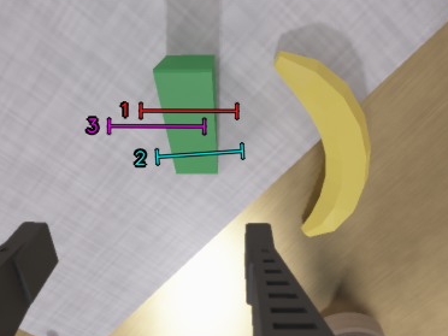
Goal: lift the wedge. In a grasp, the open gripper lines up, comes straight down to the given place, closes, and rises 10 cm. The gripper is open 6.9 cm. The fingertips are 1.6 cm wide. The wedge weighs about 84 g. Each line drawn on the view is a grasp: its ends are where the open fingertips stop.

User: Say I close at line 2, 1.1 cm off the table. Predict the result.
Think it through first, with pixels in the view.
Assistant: Open fingertips: (157, 156) and (242, 151)
Way in: clear.
The fingers overlap it by 0.7 cm from their tips.
Width at the pads: 3.5 cm
Once gripped, the pads press on it head-on.
Weight: about 84 g
Center of mass: (191, 107), 4.0 cm horizontally from the middle of where it's gripped
The pads can hold that.
Answer: It's held firmly, and lifts cleanly.
